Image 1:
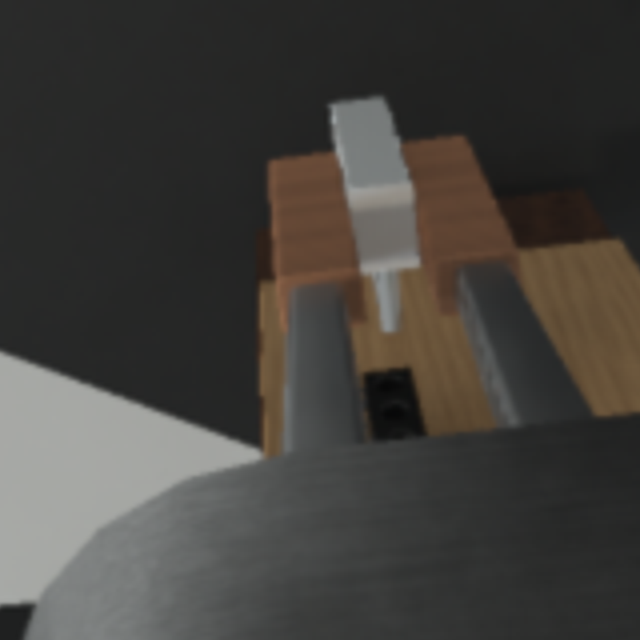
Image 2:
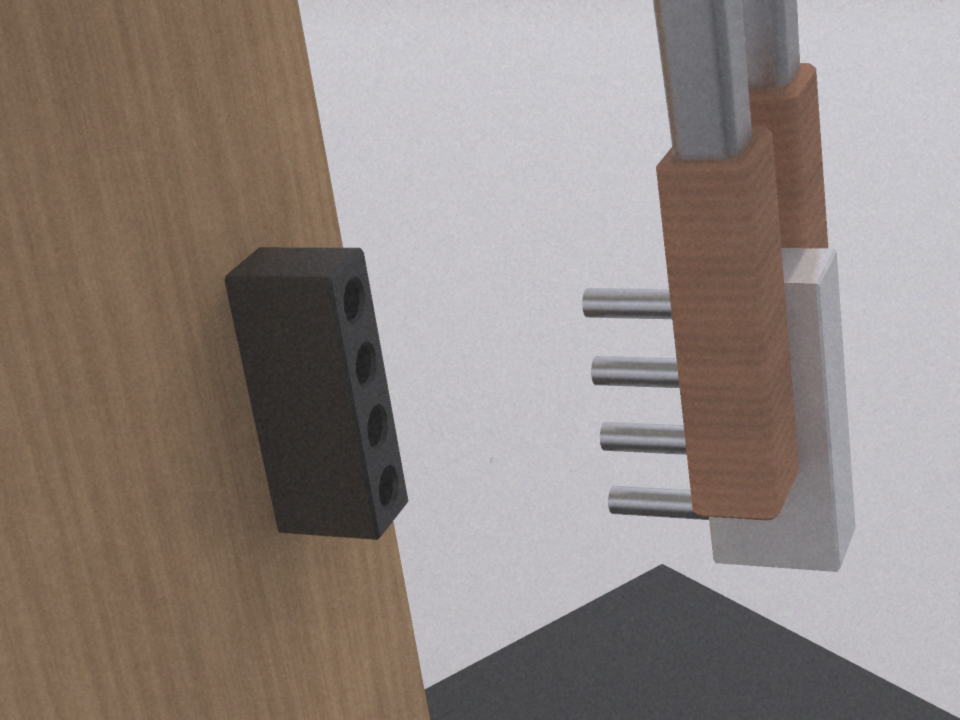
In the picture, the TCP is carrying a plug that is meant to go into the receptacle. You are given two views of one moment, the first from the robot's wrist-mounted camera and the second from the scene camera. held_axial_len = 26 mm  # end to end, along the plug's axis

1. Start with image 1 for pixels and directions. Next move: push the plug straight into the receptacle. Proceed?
Yes. It's lined up and straight, so guide it straight in.
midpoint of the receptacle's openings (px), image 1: (397, 424)
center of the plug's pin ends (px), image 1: (383, 285)
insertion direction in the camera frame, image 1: [0.14, 0.92, 0.38]
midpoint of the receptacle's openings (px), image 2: (372, 396)
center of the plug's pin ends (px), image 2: (600, 403)
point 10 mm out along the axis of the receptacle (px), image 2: (452, 399)
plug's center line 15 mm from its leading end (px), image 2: (734, 408)
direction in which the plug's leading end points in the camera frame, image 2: [-0.92, -0.03, 0.39]
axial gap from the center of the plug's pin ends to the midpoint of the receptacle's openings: 27.6 mm
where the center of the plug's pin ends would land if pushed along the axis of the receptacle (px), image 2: (371, 394)
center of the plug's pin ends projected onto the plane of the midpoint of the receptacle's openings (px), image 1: (398, 425)
